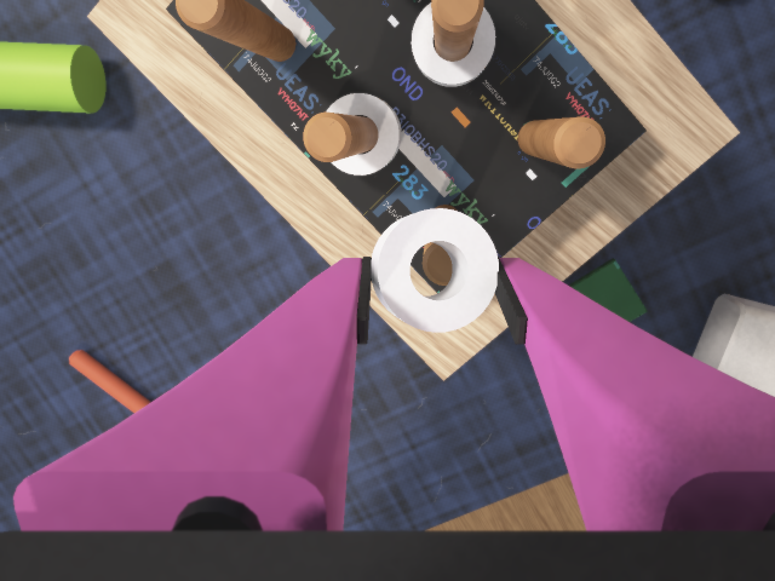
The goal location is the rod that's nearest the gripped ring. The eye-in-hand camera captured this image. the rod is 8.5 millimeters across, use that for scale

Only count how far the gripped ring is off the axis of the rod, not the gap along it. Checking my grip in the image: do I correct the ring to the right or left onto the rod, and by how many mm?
Right, 3.4 mm
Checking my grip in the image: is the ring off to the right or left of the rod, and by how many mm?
Left, 3.4 mm
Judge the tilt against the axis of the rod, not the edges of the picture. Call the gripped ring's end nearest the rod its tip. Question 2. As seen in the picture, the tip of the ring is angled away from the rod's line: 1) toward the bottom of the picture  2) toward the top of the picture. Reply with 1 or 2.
1
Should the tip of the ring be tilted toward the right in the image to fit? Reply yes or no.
yes
